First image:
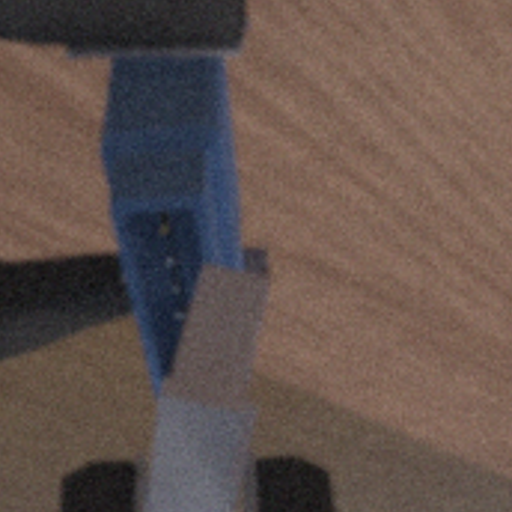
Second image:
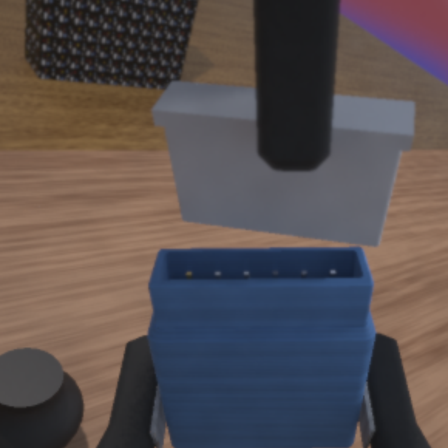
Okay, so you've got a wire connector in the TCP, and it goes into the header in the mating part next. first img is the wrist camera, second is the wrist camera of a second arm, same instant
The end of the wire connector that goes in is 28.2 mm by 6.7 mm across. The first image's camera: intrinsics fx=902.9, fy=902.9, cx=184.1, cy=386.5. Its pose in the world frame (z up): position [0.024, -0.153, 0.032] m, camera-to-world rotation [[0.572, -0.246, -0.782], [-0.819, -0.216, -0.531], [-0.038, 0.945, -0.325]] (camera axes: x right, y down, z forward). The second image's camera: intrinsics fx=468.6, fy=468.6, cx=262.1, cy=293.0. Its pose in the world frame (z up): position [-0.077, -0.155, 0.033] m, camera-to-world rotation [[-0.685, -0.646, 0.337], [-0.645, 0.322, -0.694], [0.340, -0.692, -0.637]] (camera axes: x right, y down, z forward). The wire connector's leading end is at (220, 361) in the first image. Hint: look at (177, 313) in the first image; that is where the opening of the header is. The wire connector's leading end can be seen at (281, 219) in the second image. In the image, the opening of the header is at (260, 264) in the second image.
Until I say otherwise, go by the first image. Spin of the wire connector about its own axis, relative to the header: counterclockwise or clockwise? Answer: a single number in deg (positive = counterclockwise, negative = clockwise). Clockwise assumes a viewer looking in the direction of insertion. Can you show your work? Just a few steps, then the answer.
Across its leading end, its midline runs from (190, 354) to (251, 368)
Matched to the header, that would run from (190, 359) to (251, 364)
So it's rolled about 13° clockwise
=> -13
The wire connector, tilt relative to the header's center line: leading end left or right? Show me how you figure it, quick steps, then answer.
Leading end at (220, 361)
10 mm back along its center line: (201, 435)
If it were straight, that would be at (221, 436)
The difference has a component of 19.8 px left
At about 9.96 px/mm, that's 19.8 / 9.96 = 2.0 mm
Its tail end leans asin(2.0 / 10) = 12° that way, so its leading end points right
=> right
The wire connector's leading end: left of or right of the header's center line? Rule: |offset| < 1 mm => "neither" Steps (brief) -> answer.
Leading end at (220, 361), header at (177, 313)
Gap along the axis ≈ 4.8 mm
Pushed straight in, it lands at (220, 329)
Its miss has a component of 42.8 px right
Scale that way ≈ 9.12 px/mm
Offset = 42.8 / 9.12 = 4.7 mm
=> right
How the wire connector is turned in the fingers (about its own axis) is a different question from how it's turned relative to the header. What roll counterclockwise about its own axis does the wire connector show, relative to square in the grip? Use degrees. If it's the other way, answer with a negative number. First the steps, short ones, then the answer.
Across its leading end, its midline runs from (190, 354) to (251, 368)
Square in the fingers, that would run from (190, 356) to (251, 366)
So it's rolled about 6° clockwise
=> -6
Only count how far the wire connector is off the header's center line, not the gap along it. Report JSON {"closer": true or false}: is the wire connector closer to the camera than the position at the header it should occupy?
{"closer": false}
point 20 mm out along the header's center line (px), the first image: (173, 465)
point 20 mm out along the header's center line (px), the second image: (259, 124)
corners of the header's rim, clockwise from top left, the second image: (165, 251), (356, 249), (364, 278), (157, 280)
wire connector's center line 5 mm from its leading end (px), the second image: (281, 191)
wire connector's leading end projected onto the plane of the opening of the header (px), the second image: (280, 247)
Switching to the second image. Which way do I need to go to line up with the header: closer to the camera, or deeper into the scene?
Closer to the camera.
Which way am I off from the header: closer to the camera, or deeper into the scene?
Deeper into the scene.
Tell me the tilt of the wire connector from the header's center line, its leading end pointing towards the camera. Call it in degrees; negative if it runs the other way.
-11
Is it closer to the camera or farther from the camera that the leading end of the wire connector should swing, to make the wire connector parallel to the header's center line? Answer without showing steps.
closer
